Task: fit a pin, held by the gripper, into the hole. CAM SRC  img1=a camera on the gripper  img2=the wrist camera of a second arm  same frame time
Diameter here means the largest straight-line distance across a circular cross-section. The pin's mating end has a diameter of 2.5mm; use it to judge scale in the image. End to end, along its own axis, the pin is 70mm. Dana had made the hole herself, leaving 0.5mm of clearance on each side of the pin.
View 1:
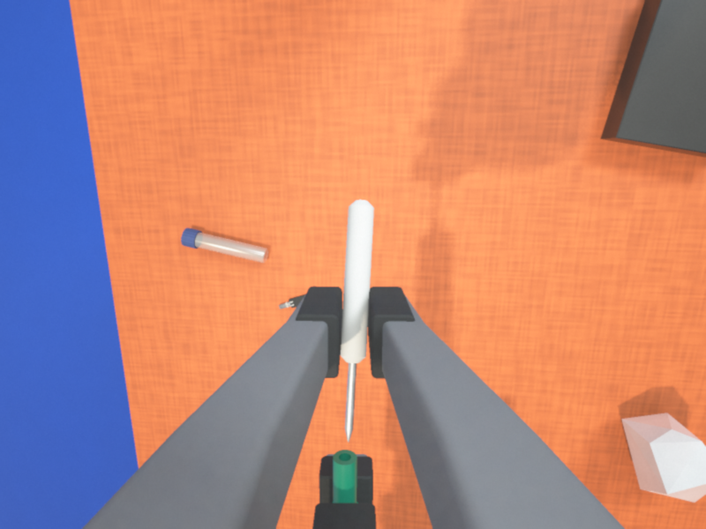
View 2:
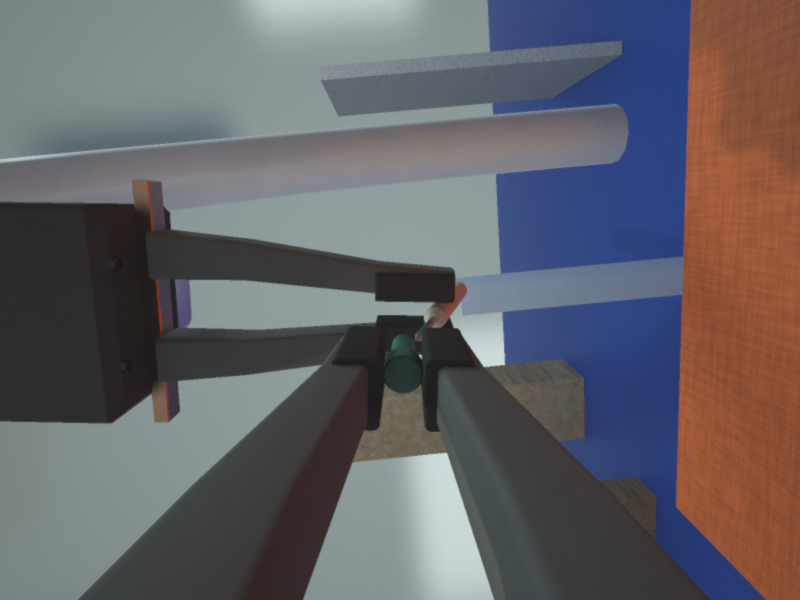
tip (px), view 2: [416, 340]

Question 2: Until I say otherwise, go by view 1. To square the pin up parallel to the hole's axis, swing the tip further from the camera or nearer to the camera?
further
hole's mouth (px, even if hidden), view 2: [403, 345]
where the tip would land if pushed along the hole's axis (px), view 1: [348, 449]
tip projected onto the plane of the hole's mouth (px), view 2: [416, 342]
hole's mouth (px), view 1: [344, 457]
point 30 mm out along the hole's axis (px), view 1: [344, 356]
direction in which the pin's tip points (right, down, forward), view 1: [-0.06, 1.00, -0.08]
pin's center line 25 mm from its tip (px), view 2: [435, 317]

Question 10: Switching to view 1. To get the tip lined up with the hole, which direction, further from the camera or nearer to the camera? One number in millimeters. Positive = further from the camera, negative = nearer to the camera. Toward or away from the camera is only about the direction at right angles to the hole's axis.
-3.6

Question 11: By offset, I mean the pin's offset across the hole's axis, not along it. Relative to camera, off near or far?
Far
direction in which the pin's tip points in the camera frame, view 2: [-0.29, 0.23, -0.93]
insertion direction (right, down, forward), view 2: [-0.01, 0.20, -0.98]
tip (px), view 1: [348, 441]

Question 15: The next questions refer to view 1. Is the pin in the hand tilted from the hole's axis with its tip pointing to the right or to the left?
left

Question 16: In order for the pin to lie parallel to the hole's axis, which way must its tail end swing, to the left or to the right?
left

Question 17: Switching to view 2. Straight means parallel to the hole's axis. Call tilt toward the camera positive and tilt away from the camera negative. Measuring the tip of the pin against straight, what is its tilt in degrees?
-2°

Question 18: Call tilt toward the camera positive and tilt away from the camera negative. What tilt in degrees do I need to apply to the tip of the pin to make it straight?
+2°
